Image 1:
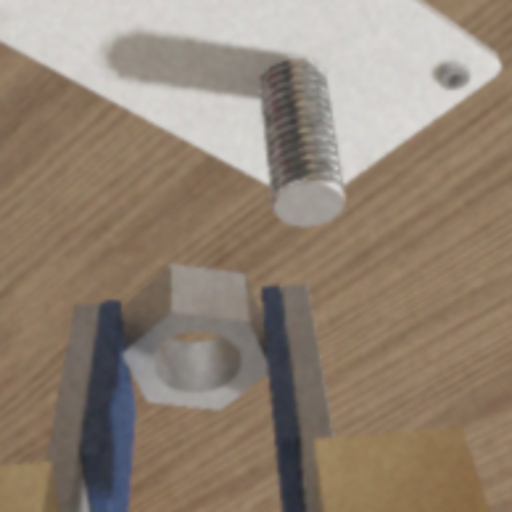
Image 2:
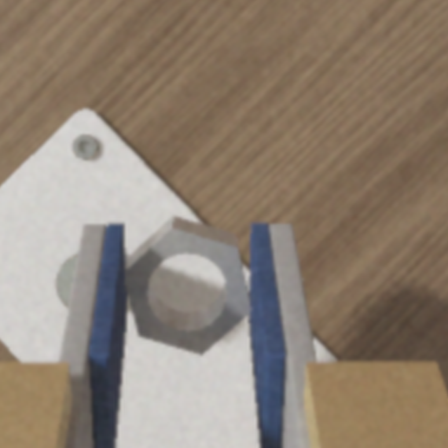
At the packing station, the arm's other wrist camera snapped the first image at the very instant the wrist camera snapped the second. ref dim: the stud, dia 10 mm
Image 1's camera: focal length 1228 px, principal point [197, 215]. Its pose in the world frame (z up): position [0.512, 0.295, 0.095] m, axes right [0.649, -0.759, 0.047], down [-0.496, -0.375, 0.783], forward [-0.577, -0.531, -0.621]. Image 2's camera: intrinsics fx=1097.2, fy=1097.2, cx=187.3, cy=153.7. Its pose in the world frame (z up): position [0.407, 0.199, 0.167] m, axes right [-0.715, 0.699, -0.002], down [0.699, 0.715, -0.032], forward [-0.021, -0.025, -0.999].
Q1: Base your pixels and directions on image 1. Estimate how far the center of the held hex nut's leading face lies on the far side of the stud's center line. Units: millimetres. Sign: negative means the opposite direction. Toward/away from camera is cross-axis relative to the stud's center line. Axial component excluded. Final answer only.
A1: 2
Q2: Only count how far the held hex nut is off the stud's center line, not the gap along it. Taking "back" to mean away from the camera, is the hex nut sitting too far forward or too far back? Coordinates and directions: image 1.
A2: too far back
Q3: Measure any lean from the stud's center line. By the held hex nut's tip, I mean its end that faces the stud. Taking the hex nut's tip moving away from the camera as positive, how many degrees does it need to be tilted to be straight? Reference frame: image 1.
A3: -11°
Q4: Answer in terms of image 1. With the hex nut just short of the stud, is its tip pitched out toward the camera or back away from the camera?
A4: Back away from the camera
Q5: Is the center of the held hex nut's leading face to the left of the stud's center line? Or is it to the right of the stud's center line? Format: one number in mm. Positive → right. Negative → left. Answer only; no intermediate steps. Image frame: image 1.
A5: -16
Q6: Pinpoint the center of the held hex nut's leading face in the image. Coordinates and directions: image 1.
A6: [194, 313]
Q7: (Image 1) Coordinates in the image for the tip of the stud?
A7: [309, 205]
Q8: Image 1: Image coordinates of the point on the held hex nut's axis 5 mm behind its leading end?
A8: [196, 341]
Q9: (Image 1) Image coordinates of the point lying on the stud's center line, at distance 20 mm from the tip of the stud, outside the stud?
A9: [326, 333]
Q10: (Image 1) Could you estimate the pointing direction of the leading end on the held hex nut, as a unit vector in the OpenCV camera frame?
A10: [-0.04, -0.65, 0.76]
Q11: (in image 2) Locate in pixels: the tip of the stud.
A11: [85, 283]
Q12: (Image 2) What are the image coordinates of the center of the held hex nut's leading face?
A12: [187, 275]
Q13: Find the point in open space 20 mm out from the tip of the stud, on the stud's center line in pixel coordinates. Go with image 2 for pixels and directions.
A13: [72, 296]
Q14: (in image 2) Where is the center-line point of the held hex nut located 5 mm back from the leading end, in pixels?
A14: [187, 285]
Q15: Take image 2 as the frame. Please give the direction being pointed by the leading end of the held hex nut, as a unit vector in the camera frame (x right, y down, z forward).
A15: [0.01, -0.16, 0.99]
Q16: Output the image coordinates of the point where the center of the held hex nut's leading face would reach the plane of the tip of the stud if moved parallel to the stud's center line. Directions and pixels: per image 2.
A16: [188, 268]
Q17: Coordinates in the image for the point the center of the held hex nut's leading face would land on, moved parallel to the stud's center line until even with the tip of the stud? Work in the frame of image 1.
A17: [189, 227]
